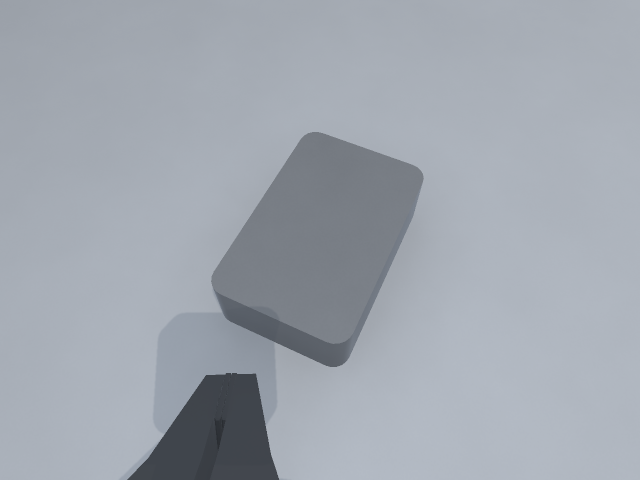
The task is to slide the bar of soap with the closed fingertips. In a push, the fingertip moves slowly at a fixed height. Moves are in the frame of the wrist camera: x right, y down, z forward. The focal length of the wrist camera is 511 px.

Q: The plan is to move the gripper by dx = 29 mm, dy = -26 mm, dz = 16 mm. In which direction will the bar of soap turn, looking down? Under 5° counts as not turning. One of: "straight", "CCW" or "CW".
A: CCW

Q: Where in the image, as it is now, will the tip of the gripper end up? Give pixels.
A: (315, 311)

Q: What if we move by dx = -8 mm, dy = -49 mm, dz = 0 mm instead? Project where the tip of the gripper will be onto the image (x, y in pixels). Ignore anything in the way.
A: (211, 254)

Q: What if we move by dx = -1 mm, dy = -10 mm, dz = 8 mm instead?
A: (235, 356)

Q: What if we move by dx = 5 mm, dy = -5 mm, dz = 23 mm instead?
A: (256, 363)
